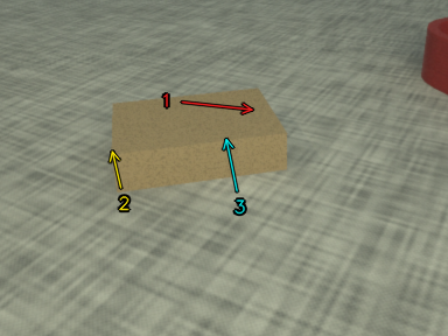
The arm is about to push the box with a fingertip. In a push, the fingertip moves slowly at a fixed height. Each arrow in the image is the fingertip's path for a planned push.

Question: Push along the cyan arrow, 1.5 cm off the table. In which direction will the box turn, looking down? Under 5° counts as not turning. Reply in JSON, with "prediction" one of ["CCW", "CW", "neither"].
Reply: {"prediction": "CCW"}
